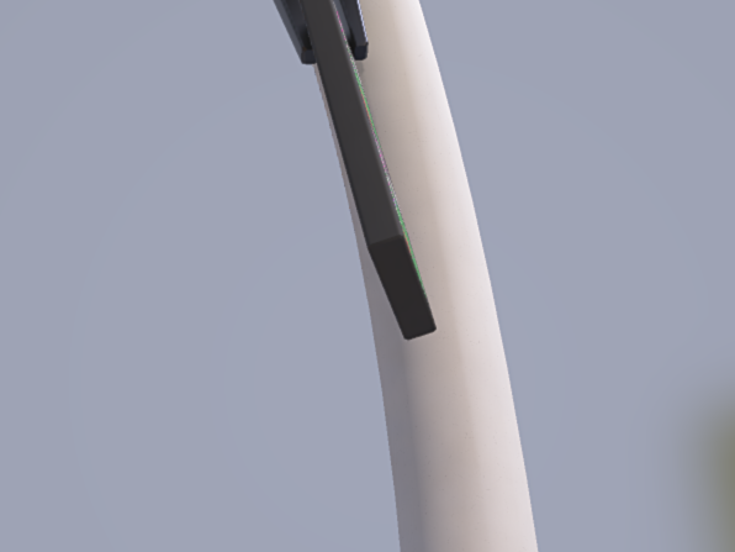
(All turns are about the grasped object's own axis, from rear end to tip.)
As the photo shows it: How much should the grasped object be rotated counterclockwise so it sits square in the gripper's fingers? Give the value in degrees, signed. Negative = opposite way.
-19
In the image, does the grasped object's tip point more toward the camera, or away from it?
toward
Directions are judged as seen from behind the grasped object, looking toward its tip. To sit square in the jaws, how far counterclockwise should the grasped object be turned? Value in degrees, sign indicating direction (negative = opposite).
19
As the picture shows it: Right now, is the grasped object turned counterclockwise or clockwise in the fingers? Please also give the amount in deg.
counterclockwise, 19°
